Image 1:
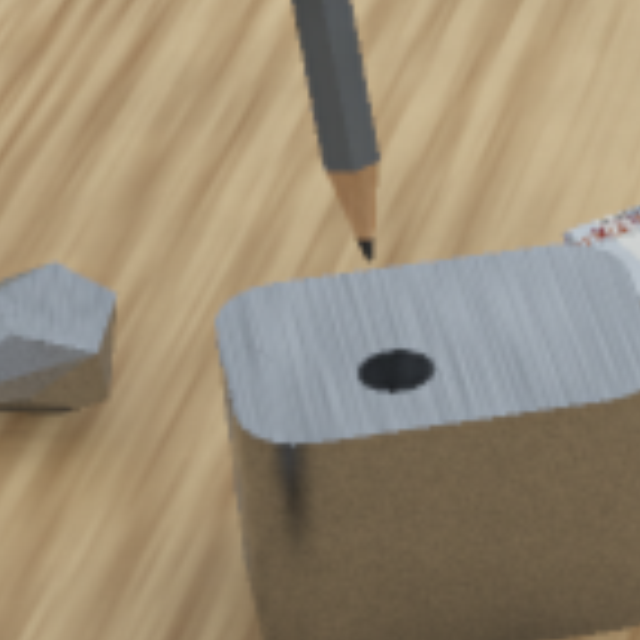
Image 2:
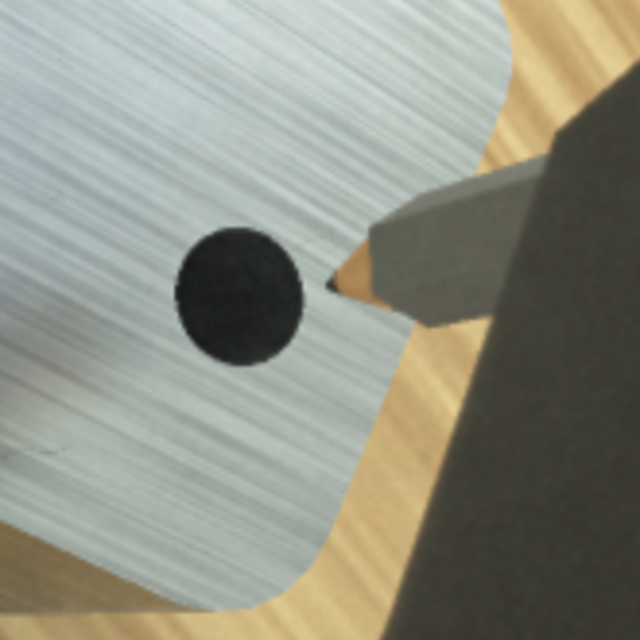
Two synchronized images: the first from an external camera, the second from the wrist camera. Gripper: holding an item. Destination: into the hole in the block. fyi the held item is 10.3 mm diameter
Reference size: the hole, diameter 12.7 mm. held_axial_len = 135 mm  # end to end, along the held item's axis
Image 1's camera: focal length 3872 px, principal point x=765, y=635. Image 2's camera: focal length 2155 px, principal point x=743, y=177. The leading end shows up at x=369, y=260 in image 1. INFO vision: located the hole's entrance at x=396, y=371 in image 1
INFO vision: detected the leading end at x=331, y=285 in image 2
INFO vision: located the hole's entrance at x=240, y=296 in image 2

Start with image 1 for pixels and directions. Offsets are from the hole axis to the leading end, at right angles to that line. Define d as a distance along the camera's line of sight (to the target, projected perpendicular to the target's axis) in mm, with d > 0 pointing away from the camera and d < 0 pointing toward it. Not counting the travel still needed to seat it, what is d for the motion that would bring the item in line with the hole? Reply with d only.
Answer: -1.3

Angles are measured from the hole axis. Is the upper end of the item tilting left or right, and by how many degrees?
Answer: Left, 5 degrees

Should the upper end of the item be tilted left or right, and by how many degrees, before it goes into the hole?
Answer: Right, 5 degrees

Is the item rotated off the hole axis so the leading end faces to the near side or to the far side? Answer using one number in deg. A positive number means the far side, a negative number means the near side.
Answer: -5

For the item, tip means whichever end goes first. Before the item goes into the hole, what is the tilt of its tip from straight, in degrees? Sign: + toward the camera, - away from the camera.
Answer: +5°
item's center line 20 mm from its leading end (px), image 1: x=348, y=146
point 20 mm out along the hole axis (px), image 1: x=386, y=265
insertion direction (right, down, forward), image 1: [0.02, 0.80, 0.61]
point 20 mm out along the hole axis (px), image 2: x=354, y=268
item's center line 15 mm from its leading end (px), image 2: x=409, y=265
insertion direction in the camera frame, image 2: [-0.65, 0.16, 0.75]
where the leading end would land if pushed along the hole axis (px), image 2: x=215, y=312
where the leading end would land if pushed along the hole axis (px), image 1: x=379, y=368

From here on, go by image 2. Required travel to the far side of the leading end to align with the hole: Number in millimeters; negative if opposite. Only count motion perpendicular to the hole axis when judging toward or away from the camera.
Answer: +2.8

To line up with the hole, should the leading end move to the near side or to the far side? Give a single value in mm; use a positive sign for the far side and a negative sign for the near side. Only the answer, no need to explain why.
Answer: +2.8
